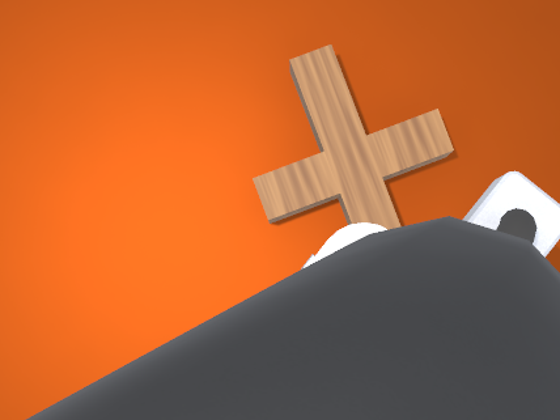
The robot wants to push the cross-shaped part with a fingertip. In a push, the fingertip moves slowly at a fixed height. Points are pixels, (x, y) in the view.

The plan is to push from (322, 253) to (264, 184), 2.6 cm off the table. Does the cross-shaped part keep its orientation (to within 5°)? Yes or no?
No
